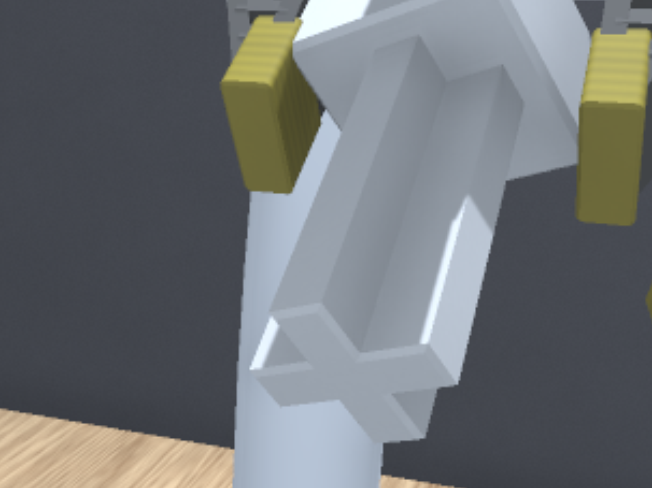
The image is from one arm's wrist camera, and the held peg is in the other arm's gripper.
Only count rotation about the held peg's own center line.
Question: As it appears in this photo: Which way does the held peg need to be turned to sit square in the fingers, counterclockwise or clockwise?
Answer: Clockwise
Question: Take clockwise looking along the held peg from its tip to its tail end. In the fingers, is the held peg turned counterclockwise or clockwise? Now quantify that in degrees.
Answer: 24° counterclockwise
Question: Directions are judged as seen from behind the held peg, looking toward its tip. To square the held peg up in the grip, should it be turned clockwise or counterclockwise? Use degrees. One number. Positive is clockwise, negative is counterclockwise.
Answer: -24
